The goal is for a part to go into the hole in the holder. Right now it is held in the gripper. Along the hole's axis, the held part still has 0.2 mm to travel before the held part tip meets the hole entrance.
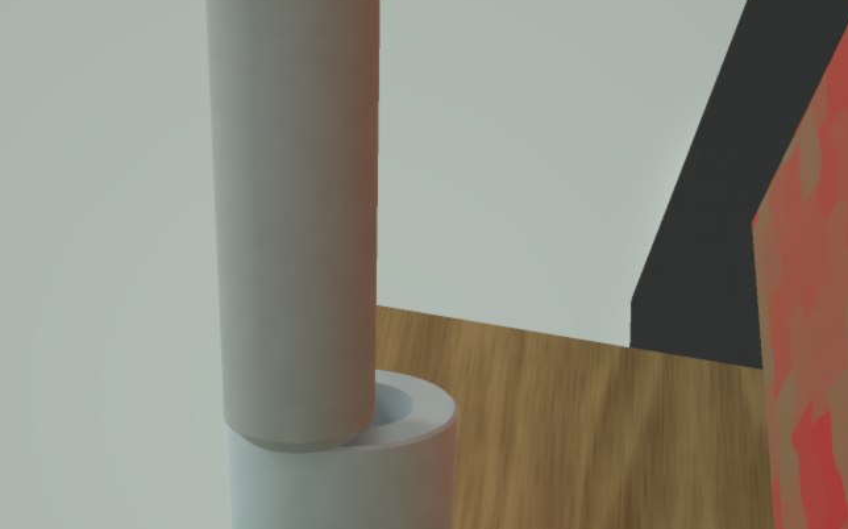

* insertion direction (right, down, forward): [0.00, 0.94, 0.34]
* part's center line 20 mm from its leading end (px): [296, 243]
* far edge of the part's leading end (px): [300, 411]
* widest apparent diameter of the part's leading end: 112 px
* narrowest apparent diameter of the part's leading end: 42 px
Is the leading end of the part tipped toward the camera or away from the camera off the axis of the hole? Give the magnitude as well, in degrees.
0°
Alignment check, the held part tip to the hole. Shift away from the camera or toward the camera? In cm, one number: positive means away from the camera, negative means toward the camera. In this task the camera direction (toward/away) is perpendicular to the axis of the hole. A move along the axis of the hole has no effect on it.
0.9
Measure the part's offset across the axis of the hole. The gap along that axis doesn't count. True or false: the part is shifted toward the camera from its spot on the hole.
True
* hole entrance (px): [341, 402]
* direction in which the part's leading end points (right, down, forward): [0.00, 0.94, 0.34]
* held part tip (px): [299, 431]
